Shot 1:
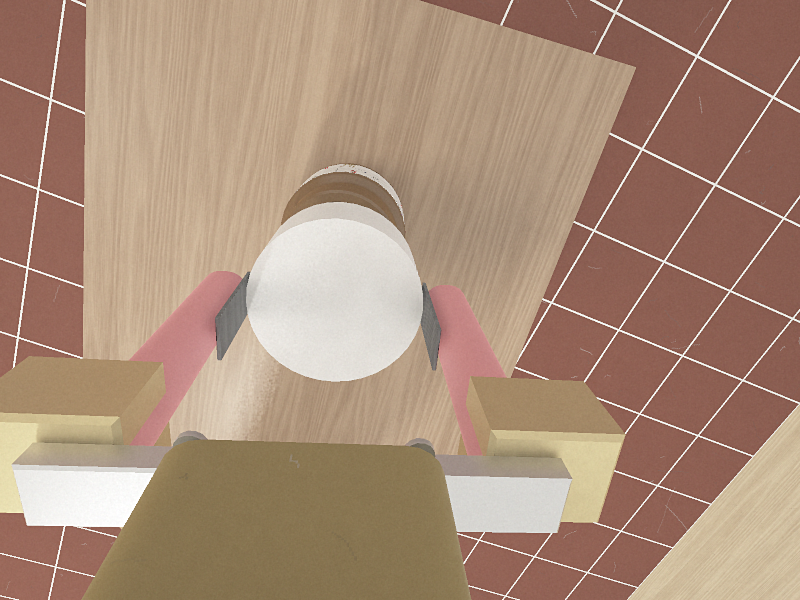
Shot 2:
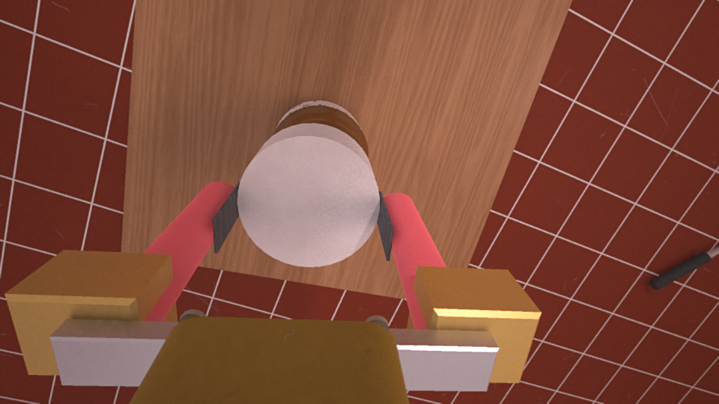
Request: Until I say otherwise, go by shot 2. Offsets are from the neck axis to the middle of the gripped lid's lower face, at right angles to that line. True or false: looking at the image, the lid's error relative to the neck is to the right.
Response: False
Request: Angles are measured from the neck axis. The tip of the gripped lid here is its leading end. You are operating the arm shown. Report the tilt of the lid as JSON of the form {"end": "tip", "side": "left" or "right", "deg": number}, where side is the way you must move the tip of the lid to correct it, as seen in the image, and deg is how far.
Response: {"end": "tip", "side": "left", "deg": 2}
